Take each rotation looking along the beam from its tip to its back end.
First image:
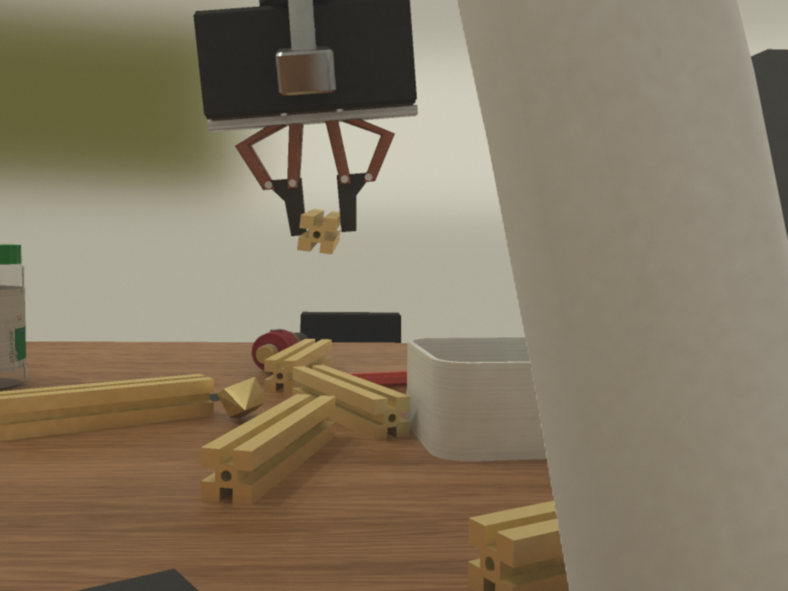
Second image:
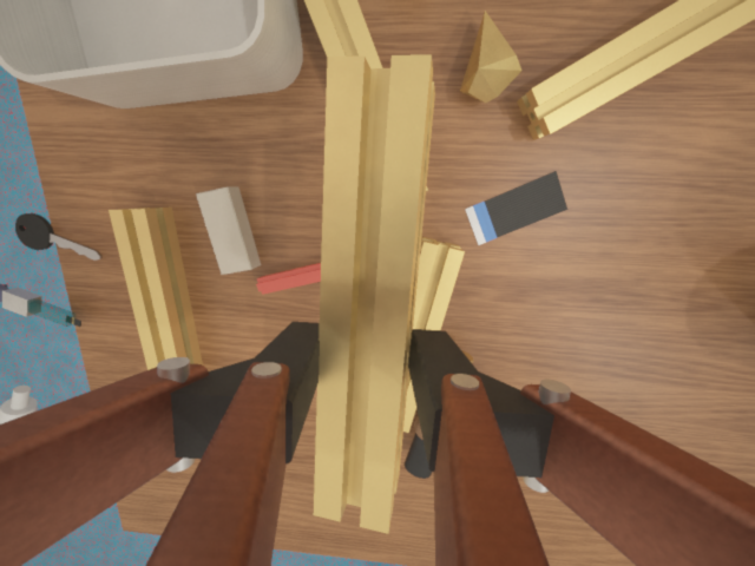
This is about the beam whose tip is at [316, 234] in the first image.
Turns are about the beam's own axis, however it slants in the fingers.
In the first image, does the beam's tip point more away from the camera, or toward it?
toward
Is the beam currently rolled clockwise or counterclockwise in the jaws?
clockwise
